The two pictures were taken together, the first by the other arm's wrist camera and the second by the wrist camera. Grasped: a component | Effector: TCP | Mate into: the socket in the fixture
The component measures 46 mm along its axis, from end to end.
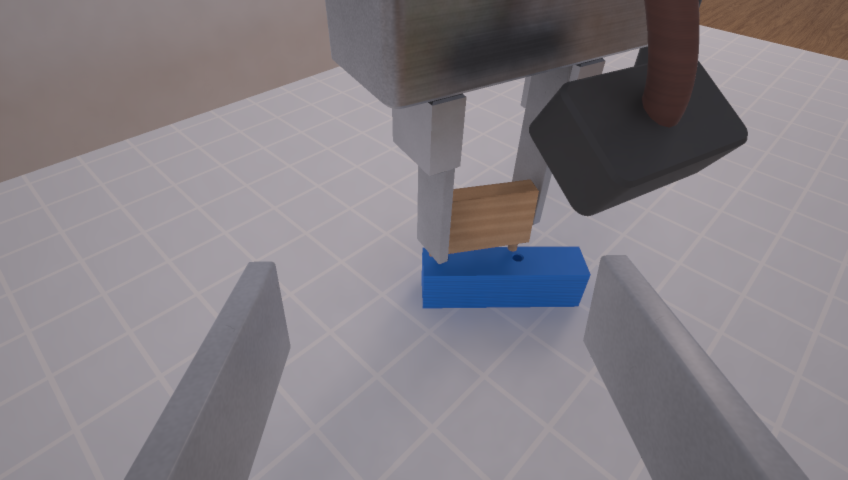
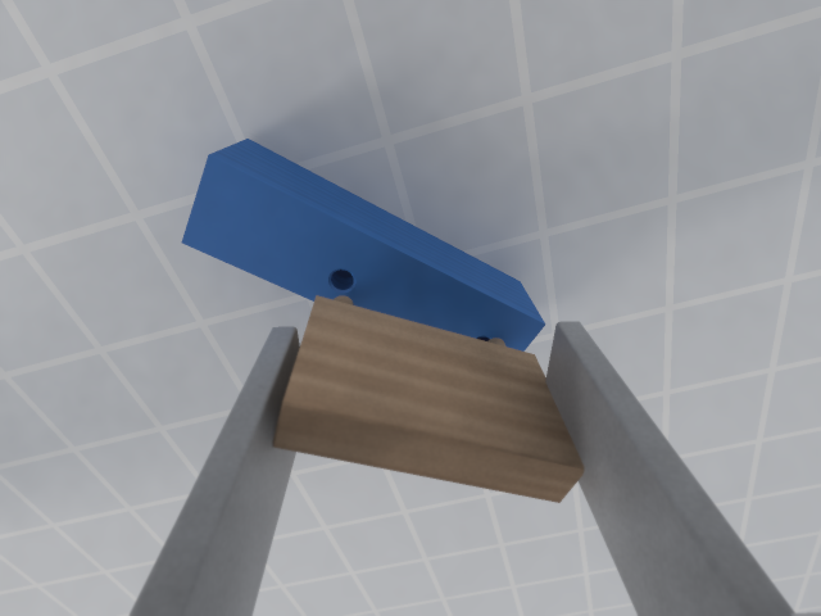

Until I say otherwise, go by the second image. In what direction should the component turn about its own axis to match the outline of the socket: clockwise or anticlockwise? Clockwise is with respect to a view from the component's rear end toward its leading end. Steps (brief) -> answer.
Across its leading end, its midline runs from [333, 301] to [503, 347]
Matched to the socket, that would run from [338, 288] to [495, 357]
So it's rolled about 10° anticlockwise
Final answer: clockwise
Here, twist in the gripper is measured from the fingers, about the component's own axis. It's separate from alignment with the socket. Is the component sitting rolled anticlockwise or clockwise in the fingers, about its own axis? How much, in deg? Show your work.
Across its leading end, its midline runs from [333, 301] to [503, 347]
Square in the fingers, that would run from [330, 327] to [511, 322]
So it's rolled about 19° clockwise
Final answer: 19 deg clockwise
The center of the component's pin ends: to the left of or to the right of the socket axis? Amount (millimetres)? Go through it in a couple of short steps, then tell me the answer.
Leading end at [421, 325], socket at [415, 315]
Gap along the axis ≈ 1.8 mm
Pushed straight in, it lands at [421, 321]
Its miss has a component of 5.1 px to the right
Scale that way ≈ 3.5 px/mm
Offset = 5.1 / 3.5 = 1.5 mm
Final answer: 1.5 mm right
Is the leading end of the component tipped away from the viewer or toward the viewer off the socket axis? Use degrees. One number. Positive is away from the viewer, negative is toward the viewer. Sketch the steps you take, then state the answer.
If it were straight, the component would be seen about 31° from end-on
It's seen about 33° from end-on
Its rear end leans 33 - 31 = 2° away from the viewer, so its leading end points toward the viewer
Final answer: -2
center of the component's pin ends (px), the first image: [476, 254]
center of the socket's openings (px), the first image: [480, 257]
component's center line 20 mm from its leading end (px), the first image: [478, 228]
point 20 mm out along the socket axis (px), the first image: [484, 233]
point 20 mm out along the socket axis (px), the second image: [418, 356]
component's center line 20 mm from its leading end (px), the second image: [426, 370]
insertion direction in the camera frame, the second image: [-0.03, -0.48, 0.88]
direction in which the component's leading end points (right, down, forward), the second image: [-0.04, -0.51, 0.86]
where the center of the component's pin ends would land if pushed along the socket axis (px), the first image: [476, 256]
